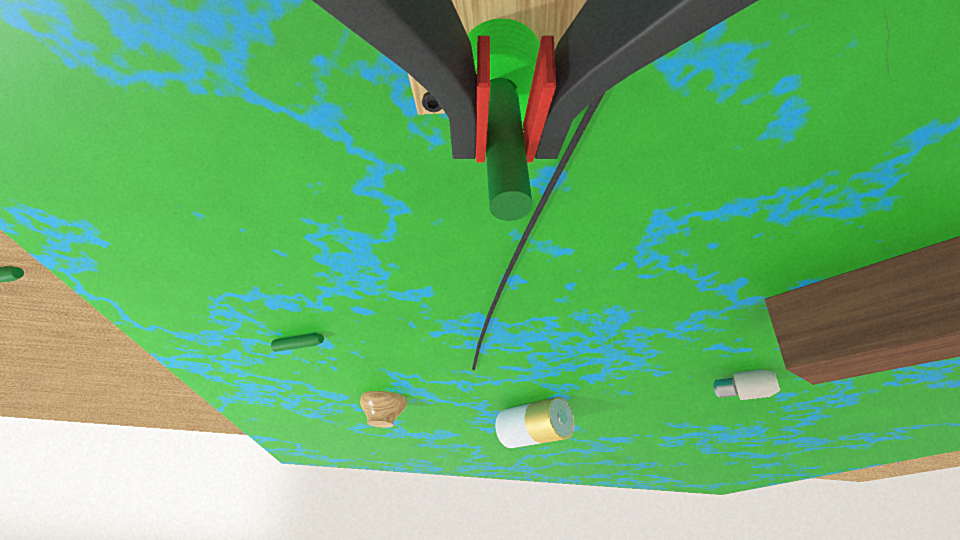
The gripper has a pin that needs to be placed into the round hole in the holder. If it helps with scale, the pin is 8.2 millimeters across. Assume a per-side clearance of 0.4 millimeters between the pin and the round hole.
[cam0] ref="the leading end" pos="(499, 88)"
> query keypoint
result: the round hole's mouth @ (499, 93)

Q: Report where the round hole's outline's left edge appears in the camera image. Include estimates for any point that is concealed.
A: (480, 93)
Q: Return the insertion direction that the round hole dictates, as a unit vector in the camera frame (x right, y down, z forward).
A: [0.05, -0.85, 0.52]
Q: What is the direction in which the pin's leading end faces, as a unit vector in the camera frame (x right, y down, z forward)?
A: [-0.02, -0.82, 0.58]
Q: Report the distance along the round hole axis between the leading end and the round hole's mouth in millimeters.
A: 0.4 mm
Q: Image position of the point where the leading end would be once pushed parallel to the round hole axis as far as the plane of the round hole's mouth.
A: (499, 87)
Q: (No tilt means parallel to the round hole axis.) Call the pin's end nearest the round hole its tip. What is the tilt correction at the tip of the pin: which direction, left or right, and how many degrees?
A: Right, 4.1°
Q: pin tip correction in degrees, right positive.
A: 4.1
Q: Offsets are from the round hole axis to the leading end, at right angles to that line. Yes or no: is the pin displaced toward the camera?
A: Yes
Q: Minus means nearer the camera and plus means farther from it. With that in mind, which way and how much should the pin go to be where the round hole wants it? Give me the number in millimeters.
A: +1.8 mm
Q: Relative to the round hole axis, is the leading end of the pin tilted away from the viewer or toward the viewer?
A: away
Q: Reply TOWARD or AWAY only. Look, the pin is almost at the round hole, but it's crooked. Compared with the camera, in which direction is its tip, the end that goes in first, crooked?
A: AWAY
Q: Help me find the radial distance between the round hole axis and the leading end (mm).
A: 1.8
